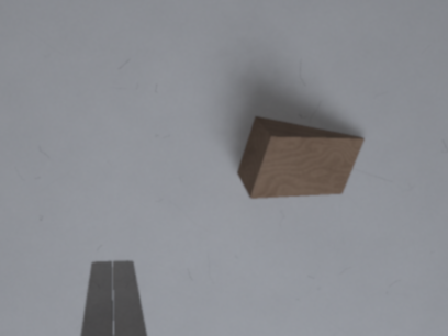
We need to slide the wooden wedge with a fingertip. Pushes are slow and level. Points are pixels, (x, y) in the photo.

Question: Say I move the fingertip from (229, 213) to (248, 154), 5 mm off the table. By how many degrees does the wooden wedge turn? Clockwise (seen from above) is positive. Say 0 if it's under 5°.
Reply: 22
